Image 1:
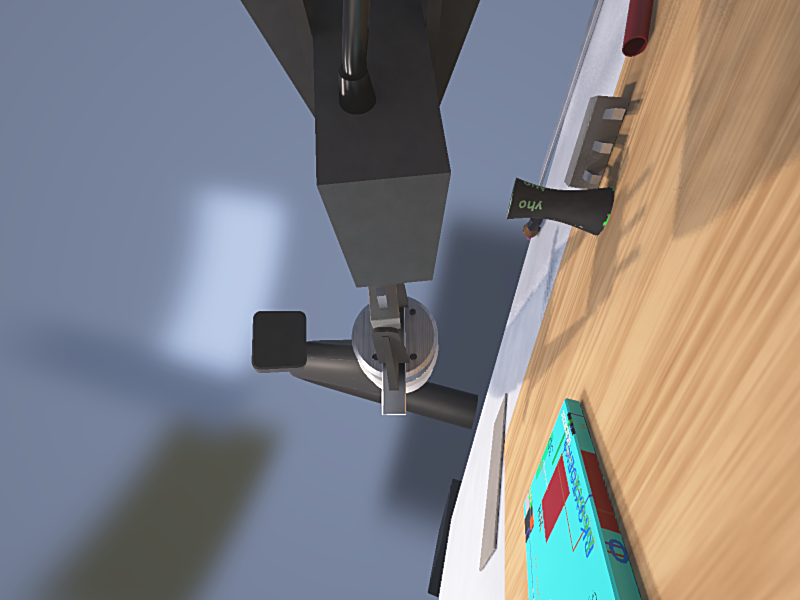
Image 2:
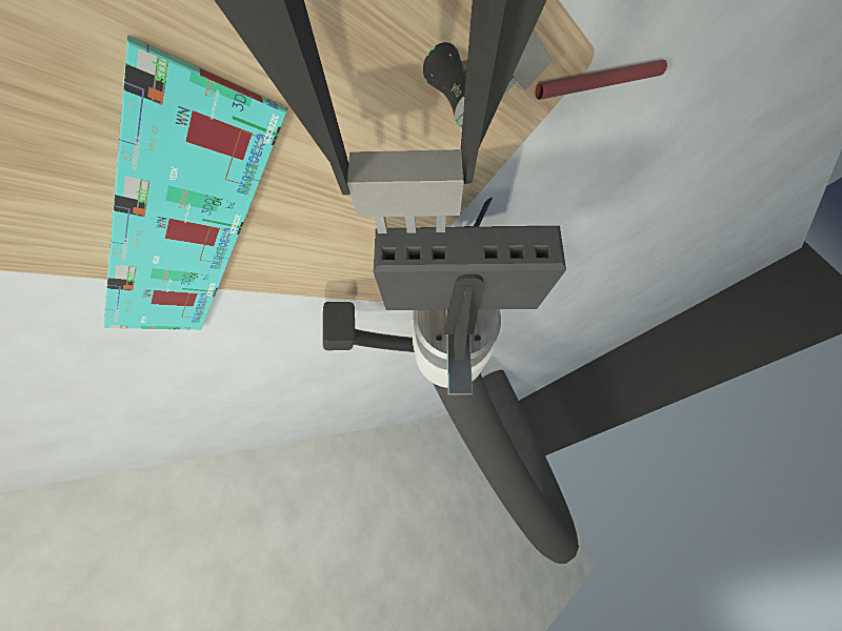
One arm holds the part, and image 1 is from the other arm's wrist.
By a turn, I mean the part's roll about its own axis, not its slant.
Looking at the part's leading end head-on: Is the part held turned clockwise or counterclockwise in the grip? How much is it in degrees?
counterclockwise, 5 deg
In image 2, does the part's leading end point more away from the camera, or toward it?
away
